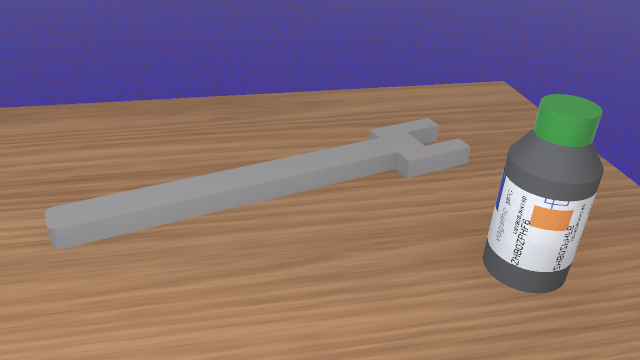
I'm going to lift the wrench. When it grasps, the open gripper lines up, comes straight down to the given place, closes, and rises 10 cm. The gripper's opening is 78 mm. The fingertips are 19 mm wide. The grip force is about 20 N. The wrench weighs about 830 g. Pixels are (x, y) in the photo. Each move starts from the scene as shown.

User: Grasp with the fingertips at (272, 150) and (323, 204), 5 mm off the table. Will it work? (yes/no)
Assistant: yes

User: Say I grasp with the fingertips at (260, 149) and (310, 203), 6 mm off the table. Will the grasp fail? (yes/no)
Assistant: no

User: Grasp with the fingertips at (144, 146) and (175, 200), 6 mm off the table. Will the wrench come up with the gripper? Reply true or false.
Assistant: false

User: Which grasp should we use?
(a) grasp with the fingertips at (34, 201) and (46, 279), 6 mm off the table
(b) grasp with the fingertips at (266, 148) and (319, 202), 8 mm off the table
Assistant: (b)
